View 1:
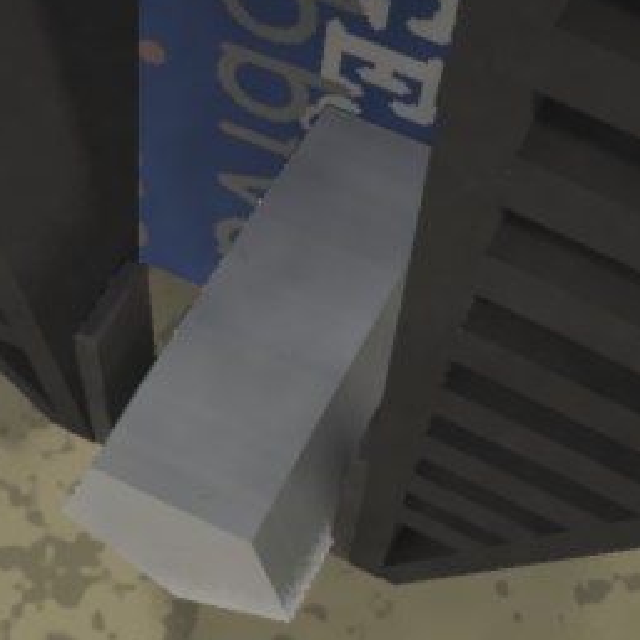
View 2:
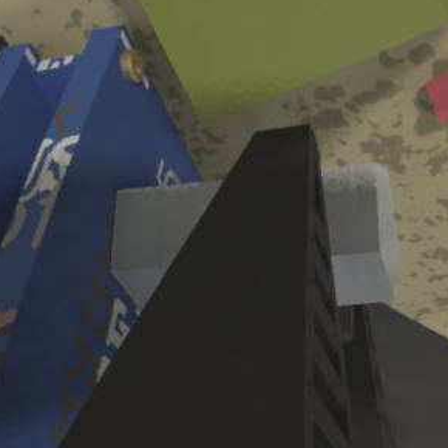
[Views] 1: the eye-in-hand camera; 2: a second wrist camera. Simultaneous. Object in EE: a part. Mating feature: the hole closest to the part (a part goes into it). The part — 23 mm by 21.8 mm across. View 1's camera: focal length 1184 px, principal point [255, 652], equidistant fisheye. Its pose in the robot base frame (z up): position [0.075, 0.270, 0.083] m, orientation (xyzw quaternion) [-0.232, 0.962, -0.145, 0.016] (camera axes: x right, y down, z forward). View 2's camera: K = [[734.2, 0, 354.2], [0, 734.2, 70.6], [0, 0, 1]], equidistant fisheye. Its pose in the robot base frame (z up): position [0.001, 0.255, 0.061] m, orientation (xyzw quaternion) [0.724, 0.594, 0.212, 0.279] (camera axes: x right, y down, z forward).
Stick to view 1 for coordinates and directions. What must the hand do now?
It's lined up and straight, so push it straight in.
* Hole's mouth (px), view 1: [382, 193]
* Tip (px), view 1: [382, 194]
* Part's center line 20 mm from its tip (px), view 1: [295, 339]
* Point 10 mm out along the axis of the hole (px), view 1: [341, 262]
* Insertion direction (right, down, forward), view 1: [0.45, -0.85, 0.27]
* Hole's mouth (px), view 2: [139, 247]
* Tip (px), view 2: [139, 247]
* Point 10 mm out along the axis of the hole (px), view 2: [190, 244]
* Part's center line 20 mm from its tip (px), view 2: [246, 240]
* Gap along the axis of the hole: 0.000 m
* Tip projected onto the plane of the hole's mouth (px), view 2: [139, 247]
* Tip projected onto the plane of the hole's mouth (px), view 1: [382, 193]

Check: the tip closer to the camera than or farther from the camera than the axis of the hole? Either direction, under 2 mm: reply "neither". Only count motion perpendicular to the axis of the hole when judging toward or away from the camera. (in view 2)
neither
